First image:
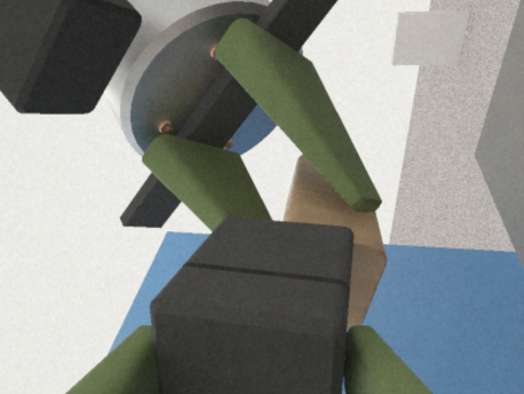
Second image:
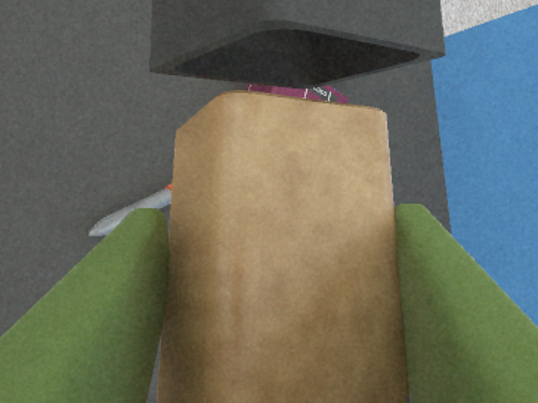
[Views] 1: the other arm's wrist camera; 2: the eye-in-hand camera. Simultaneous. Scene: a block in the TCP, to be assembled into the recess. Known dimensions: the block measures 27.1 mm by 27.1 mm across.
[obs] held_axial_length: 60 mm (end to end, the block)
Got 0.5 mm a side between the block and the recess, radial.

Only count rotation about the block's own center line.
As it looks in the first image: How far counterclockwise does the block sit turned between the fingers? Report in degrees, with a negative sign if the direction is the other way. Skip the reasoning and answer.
27
